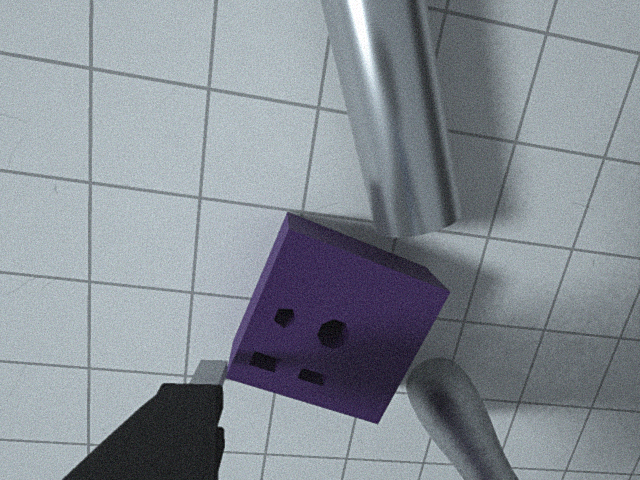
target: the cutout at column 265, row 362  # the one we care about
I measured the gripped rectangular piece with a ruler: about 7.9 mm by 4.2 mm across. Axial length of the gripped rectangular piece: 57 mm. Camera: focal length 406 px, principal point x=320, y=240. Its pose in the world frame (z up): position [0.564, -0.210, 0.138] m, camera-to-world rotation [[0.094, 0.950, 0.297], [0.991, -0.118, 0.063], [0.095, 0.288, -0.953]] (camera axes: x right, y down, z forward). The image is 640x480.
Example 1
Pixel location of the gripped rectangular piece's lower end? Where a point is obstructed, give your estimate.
x=214, y=365
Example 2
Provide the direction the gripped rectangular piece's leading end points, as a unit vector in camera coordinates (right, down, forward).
[-0.01, -0.25, 0.97]
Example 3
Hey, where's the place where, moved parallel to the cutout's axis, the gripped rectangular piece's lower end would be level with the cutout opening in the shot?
x=217, y=355
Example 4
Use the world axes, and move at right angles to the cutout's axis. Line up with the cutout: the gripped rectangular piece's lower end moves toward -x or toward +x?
+x
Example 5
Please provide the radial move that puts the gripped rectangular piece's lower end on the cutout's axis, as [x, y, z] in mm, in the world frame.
[4.8, 14.4, 0.0]
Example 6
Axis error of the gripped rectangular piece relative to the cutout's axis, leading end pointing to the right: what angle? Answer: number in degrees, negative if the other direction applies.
5.0
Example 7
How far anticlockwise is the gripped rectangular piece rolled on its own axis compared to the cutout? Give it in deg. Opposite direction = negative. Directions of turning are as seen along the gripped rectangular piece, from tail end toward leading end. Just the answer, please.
21.1
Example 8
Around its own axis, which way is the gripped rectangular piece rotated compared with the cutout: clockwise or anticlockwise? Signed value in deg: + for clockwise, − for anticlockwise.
-21.1
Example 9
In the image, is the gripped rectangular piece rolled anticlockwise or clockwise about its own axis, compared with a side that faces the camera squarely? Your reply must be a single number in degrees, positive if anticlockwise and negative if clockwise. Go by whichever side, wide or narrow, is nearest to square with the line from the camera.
21.9
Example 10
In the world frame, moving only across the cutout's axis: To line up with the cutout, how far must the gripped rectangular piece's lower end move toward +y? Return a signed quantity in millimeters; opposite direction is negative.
14
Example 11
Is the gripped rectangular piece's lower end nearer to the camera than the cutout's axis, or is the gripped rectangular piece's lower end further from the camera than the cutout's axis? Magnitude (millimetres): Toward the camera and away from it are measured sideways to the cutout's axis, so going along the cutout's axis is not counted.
0 mm
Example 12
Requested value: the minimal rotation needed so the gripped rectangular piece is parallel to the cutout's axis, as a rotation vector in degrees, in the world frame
[-4, 3, 0]
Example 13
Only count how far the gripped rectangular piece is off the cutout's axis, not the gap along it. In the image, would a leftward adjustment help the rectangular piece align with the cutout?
No
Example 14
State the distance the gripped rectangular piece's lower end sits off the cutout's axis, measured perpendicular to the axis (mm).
15
